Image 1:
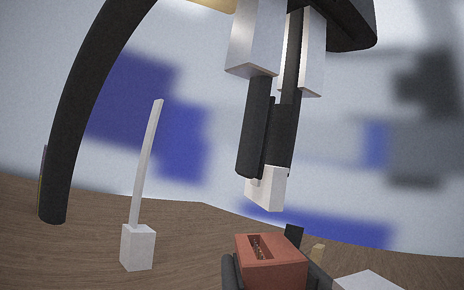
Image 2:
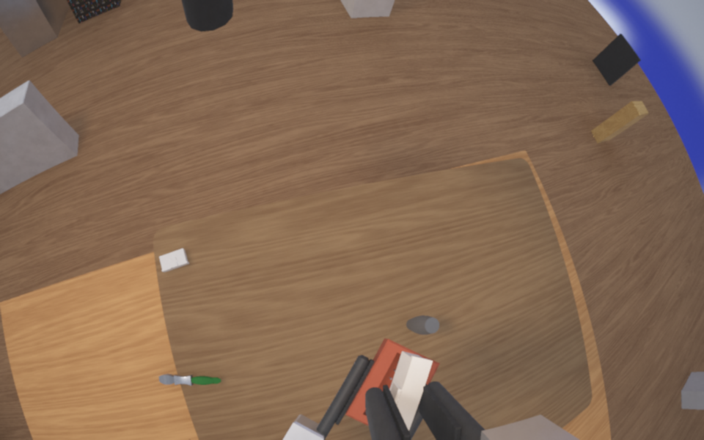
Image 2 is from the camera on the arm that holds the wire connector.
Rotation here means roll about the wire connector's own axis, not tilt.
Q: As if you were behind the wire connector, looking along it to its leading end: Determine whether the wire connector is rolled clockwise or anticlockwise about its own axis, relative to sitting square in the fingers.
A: clockwise
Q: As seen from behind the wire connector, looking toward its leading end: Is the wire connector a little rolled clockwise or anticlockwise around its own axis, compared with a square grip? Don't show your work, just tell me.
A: clockwise
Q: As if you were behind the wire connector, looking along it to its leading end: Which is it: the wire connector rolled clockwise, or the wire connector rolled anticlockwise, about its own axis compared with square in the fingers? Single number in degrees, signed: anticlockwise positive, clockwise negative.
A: -19.0
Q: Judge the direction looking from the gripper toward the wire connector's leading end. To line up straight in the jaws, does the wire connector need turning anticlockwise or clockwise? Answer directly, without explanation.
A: anticlockwise
